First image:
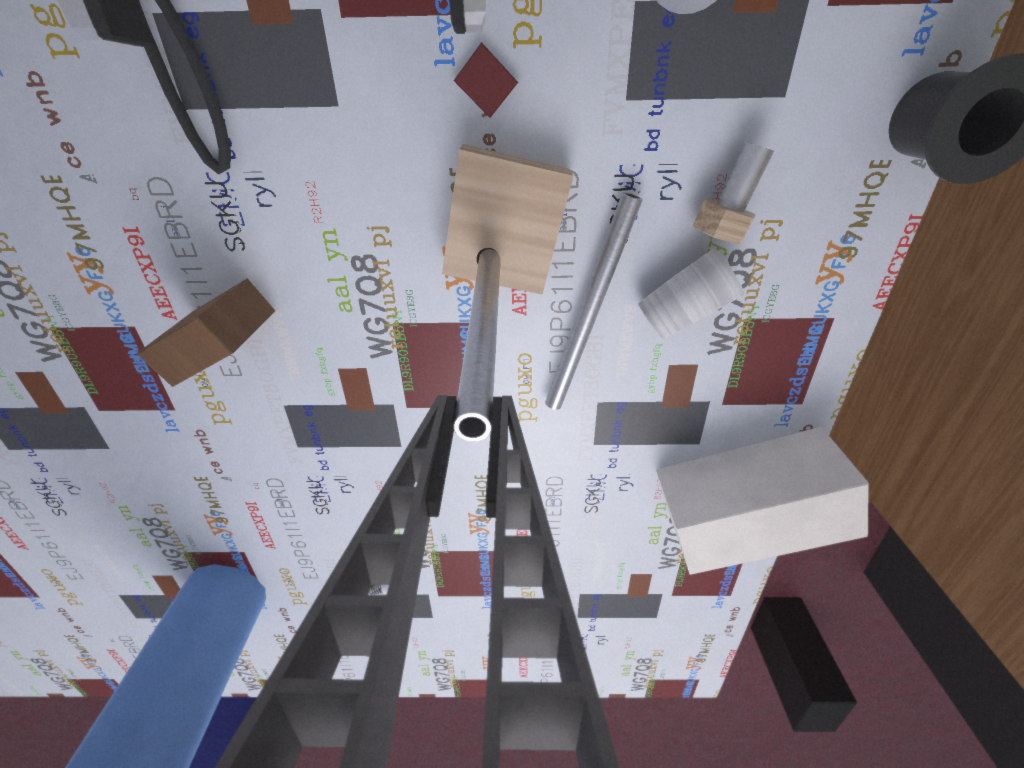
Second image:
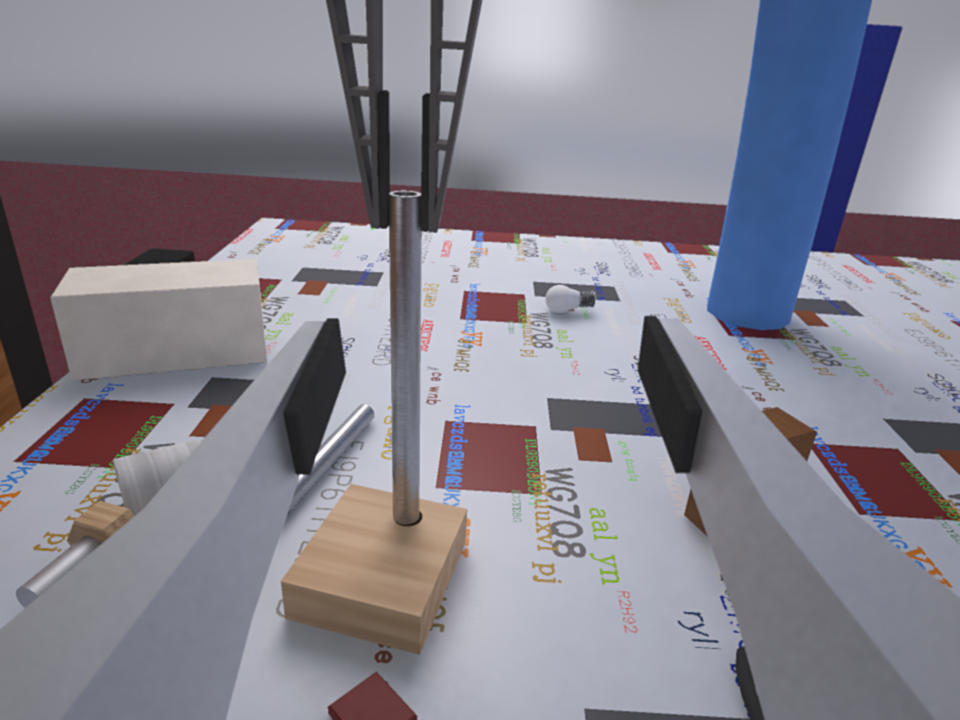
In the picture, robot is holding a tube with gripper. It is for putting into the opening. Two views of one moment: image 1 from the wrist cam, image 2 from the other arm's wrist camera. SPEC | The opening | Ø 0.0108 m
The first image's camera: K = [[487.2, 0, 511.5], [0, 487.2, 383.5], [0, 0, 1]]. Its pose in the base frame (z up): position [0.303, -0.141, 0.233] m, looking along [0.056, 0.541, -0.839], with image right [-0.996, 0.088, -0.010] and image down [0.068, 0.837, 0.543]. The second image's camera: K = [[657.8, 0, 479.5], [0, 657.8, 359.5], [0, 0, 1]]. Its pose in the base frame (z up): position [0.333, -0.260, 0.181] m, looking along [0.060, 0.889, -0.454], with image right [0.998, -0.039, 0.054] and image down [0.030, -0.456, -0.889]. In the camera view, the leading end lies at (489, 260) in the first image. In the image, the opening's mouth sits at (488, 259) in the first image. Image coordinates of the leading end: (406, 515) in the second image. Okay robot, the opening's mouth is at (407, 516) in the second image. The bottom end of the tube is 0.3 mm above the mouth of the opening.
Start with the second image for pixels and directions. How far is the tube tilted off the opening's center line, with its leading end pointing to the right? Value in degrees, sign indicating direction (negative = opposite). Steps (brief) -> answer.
Leading end at (406, 515)
50 mm back along its center line: (405, 396)
If it were straight, that would be at (406, 399)
The difference has a component of 0.8 px to the left
At about 2.99 px/mm, that's 0.8 / 2.99 = 0.3 mm
Its tail end leans asin(0.3 / 50) = 0° that way
So: 0

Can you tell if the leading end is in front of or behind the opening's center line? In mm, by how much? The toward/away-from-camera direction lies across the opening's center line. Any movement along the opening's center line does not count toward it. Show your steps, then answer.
The second image: leading end at (406, 515), opening at (407, 516)
The first image: leading end at (489, 260), opening at (488, 259)
Let g be the gap along the axis, d the offset away from the second image's camera, and s the offset to the right in the second image
s ≈ -0.7 mm
In the second image it looks 0.4 mm out along the axis: 0.76 g + 0.65 d = 0.4
In the first image it looks 0.1 mm out along the axis: 0.32 g + 0.9 d + 0.3 s = 0.1
Solving: g = 0.3 mm, d = 0.2 mm
So: 0.2 mm behind

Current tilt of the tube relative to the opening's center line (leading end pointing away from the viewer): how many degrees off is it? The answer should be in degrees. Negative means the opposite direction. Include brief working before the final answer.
Leading end at (406, 515)
50 mm back along its center line: (405, 396)
If it were straight, that would be at (406, 399)
The difference has a component of 2.6 px away from the viewer
At about 1.51 px/mm, that's 2.6 / 1.51 = 1.7 mm
Its tail end leans asin(1.7 / 50) = 2° that way, so its leading end points toward the viewer
So: -2
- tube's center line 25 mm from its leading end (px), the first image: (487, 282)
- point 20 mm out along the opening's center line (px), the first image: (485, 275)
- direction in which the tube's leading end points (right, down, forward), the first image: [0.00, -0.57, 0.82]
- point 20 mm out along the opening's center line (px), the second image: (408, 472)
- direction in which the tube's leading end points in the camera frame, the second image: [-0.05, 0.90, 0.42]
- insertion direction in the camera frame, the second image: [-0.05, 0.89, 0.45]
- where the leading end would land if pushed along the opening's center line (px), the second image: (406, 516)
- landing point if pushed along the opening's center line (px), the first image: (489, 259)

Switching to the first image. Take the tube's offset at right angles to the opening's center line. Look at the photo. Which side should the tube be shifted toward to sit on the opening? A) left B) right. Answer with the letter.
A
